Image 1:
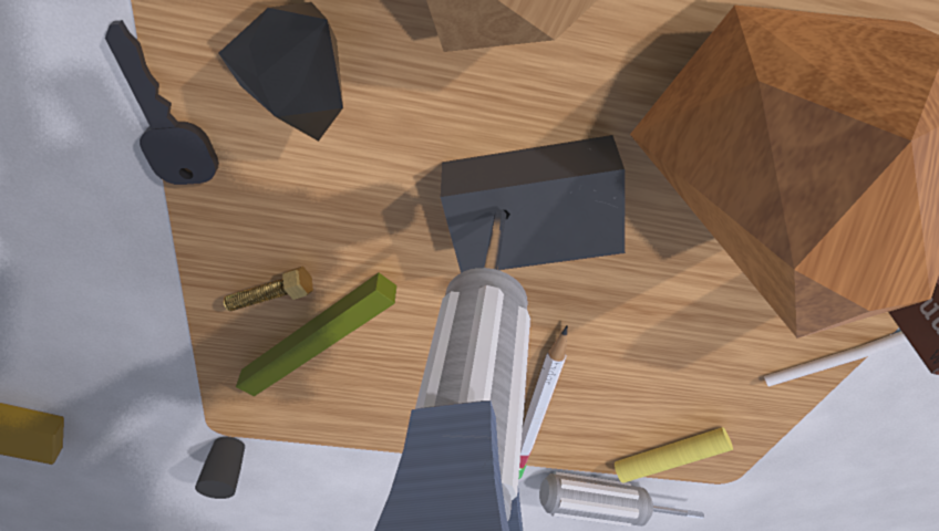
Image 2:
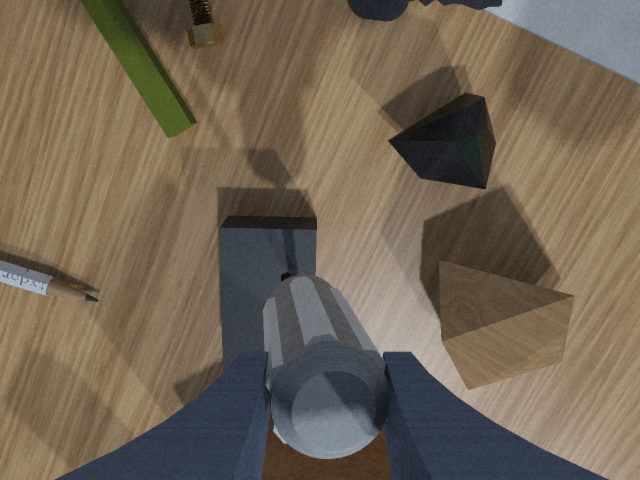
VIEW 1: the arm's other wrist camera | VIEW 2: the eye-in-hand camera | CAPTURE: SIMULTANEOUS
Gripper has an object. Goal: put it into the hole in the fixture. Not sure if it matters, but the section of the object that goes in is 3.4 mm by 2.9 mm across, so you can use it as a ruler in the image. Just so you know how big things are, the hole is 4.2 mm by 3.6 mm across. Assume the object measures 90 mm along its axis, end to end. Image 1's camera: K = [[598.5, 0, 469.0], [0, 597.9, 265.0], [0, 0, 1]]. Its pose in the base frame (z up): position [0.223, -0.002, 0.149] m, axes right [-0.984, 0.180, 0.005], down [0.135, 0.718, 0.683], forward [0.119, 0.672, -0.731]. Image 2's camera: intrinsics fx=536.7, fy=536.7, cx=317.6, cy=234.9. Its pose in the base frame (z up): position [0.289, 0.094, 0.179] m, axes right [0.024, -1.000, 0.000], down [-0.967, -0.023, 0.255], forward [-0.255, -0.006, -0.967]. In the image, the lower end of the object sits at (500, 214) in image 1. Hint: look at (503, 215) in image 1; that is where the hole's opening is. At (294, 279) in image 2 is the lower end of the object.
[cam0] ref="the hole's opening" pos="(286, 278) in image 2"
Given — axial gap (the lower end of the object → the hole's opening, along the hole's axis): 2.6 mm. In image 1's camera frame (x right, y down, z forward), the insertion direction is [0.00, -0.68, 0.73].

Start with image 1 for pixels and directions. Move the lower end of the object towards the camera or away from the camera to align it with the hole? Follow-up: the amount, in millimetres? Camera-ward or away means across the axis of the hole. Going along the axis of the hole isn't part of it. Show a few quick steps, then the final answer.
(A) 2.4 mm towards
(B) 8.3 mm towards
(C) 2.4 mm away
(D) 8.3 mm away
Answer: Image 1: leading end at (500, 214), hole at (503, 215)
Image 2: leading end at (294, 279), hole at (286, 278)
Let g be the gap along the axis, d the offset away from image 1's camera, and s the offset to the right in image 1
s ≈ -0.8 mm
In image 1 it looks -0.3 mm out along the axis: 0.62 g + 0.78 d = -0.3
In image 2 it looks 2.4 mm across the axis (right is positive): -1.0 d + 0.06 s = 2.4
Solving: g = 2.6 mm, d = -2.4 mm
Answer: C

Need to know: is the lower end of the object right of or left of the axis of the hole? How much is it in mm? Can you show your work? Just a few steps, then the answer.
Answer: Leading end at (500, 214), hole at (503, 215)
Gap along the axis ≈ 2.6 mm
Pushed straight in, it lands at (499, 208)
Its miss has a component of 3.0 px left
Scale that way ≈ 3.6 px/mm
Offset = 3.0 / 3.6 = 0.8 mm
Answer: 0.8 mm left

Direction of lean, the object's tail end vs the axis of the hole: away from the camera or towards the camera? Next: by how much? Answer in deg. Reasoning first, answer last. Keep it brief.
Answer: Leading end at (500, 214)
50 mm back along its center line: (478, 344)
If it were straight, that would be at (510, 359)
The difference has a component of 14.6 px towards the camera
At about 3.0 px/mm, that's 14.6 / 3.0 = 4.9 mm
Its tail end leans asin(4.9 / 50) = 6° that way, so its leading end points away from the camera
Answer: 6° towards

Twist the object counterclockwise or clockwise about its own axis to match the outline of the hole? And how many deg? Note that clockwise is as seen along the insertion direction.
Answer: 1° clockwise
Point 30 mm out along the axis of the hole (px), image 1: (509, 291)
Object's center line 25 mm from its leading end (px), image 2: (300, 299)
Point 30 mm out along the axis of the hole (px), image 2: (280, 315)
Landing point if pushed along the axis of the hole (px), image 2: (294, 276)

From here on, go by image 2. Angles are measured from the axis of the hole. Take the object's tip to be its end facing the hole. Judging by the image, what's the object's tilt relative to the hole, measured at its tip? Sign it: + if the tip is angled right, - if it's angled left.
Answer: -5°

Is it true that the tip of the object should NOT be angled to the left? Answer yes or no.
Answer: yes

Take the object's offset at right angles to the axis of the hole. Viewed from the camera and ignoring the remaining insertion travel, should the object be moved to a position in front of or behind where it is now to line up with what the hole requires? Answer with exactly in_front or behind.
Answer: behind

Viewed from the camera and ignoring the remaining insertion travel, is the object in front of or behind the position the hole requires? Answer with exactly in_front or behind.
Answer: in_front
